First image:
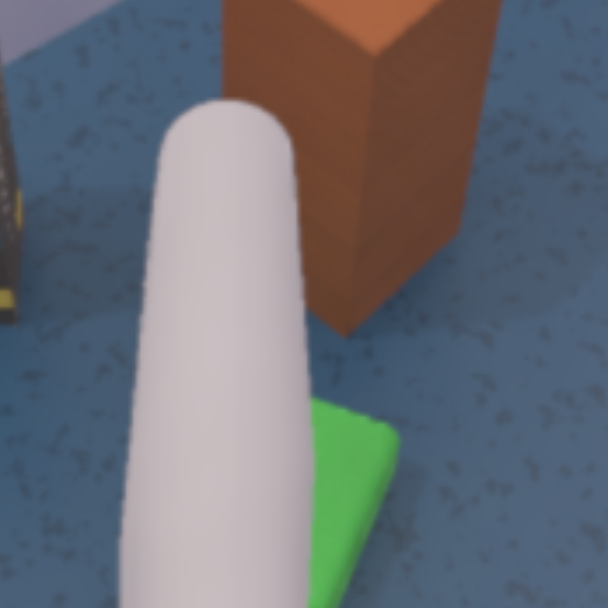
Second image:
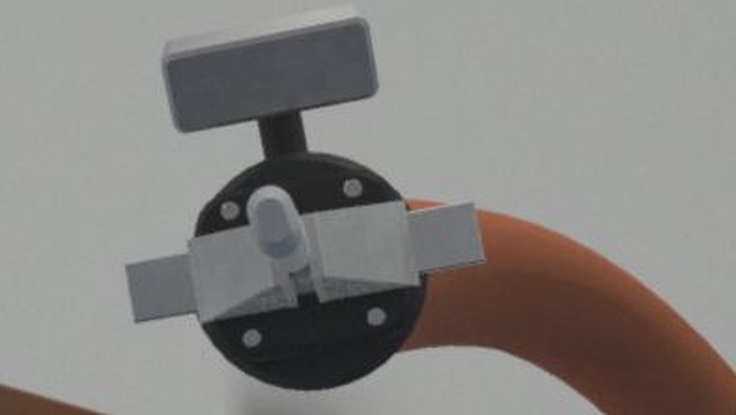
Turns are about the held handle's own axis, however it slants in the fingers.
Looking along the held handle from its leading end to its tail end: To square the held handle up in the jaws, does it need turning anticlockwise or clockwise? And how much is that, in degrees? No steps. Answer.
Clockwise, 7 deg
